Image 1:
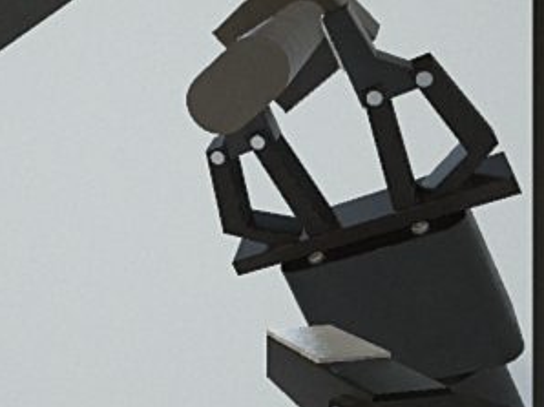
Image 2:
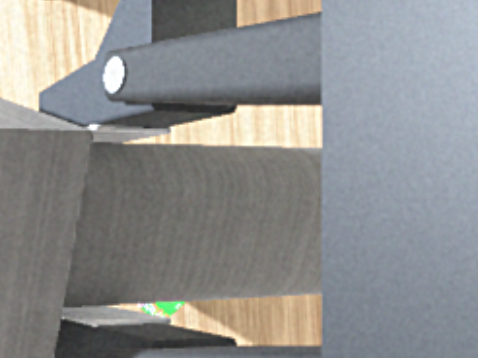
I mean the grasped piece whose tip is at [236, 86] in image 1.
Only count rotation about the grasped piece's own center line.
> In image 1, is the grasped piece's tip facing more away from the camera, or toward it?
Toward
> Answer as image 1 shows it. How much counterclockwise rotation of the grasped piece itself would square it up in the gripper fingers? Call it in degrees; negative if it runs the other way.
-18.5
